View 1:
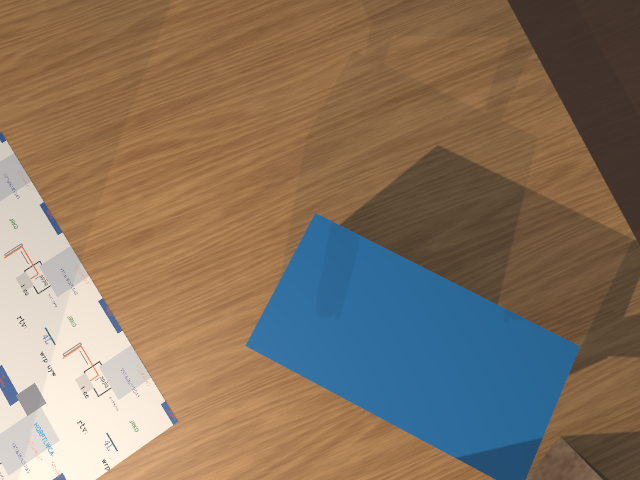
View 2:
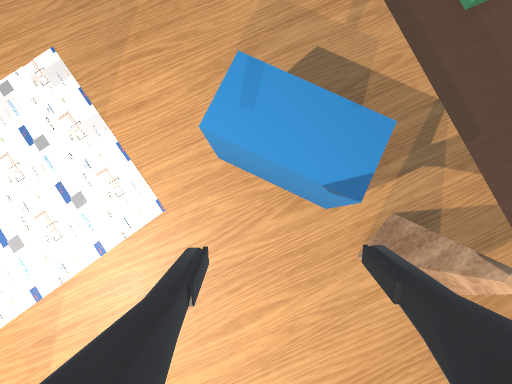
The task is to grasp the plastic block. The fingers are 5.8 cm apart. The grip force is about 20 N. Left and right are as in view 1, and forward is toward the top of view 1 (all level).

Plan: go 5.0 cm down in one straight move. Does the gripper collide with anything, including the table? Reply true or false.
false
